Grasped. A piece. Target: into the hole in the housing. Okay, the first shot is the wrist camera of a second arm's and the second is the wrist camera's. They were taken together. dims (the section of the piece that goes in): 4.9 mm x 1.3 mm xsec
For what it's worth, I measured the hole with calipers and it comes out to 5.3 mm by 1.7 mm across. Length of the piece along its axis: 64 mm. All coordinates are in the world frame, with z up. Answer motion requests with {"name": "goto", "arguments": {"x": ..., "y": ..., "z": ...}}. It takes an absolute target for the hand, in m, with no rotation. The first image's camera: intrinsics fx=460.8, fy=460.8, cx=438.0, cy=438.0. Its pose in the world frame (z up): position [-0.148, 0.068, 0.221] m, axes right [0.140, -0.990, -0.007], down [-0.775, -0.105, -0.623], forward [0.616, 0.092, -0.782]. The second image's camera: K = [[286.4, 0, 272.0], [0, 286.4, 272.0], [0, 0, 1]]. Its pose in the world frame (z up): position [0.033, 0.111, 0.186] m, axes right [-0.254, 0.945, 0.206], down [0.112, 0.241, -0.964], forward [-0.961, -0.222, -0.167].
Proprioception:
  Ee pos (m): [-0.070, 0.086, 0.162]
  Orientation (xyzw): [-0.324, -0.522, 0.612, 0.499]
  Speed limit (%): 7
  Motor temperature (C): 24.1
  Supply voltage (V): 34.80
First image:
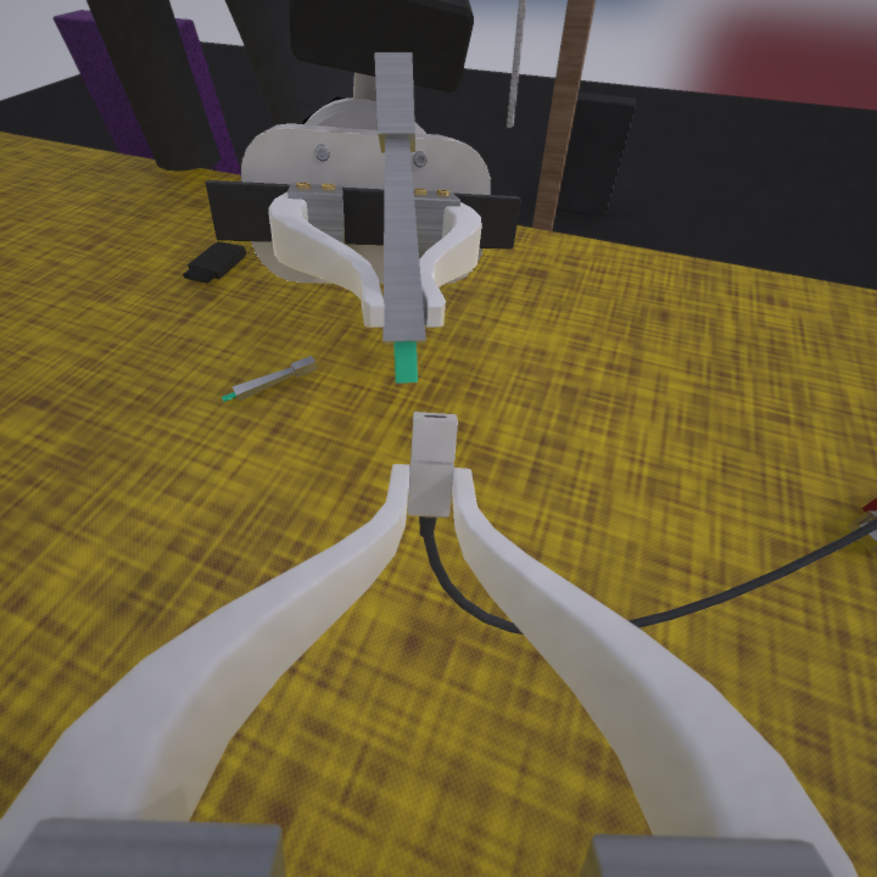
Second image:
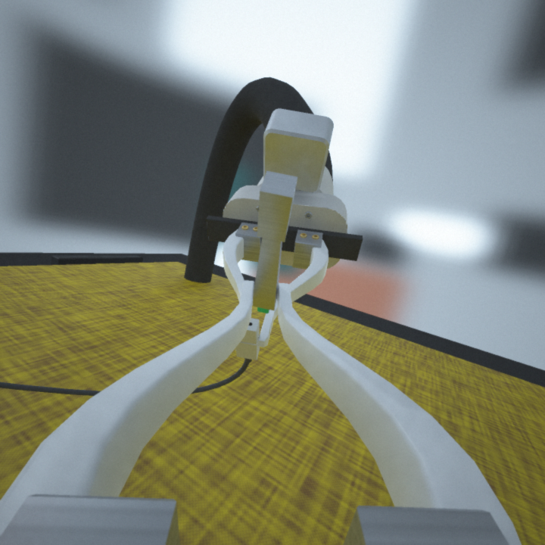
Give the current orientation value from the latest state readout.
[-0.324, -0.522, 0.612, 0.499]
